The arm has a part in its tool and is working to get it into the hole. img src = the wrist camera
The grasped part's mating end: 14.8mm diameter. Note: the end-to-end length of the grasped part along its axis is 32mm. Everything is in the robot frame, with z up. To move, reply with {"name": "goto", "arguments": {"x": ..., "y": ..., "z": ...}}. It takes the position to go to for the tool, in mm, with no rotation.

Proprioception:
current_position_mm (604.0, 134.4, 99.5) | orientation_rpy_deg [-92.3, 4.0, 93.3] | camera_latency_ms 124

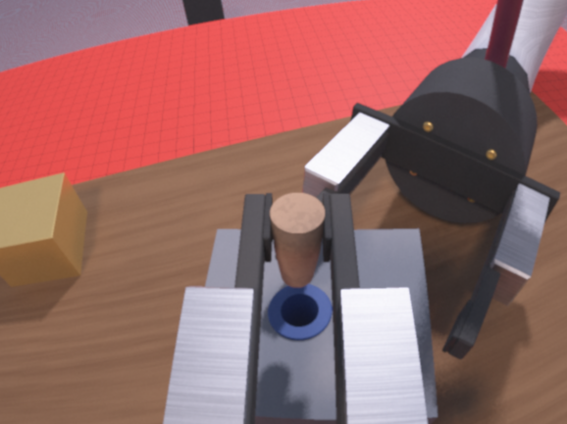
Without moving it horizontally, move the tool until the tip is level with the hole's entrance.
{"name": "goto", "arguments": {"x": 604.0, "y": 134.4, "z": 70.6}}
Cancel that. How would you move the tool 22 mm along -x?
{"name": "goto", "arguments": {"x": 582.0, "y": 134.4, "z": 99.5}}
